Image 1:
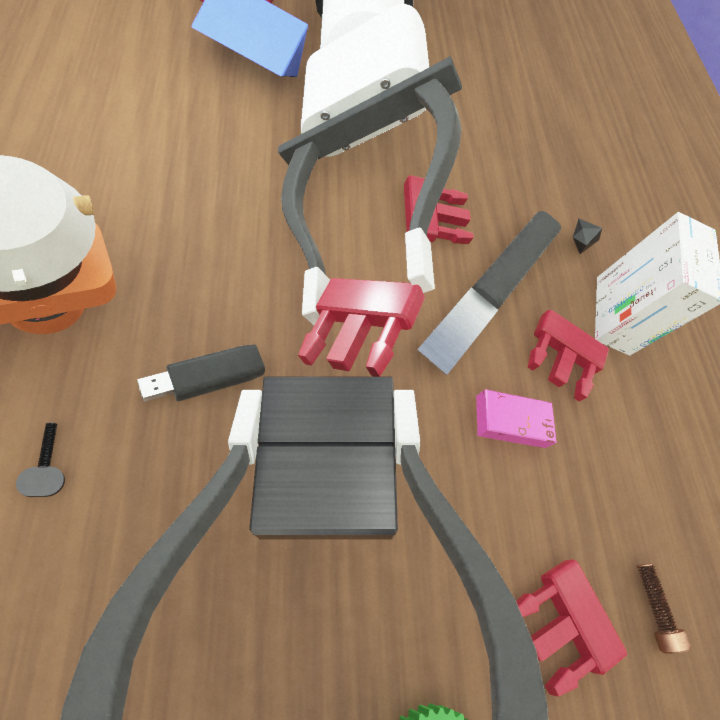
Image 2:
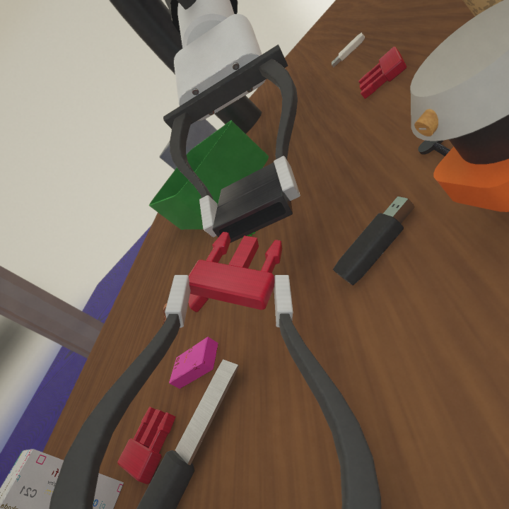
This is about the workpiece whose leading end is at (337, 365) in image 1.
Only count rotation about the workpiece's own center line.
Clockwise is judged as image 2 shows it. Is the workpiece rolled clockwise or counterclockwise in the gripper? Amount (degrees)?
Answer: Counterclockwise, 9°
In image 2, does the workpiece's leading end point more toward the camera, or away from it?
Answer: Away
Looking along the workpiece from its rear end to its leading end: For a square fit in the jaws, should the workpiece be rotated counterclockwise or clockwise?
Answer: Clockwise
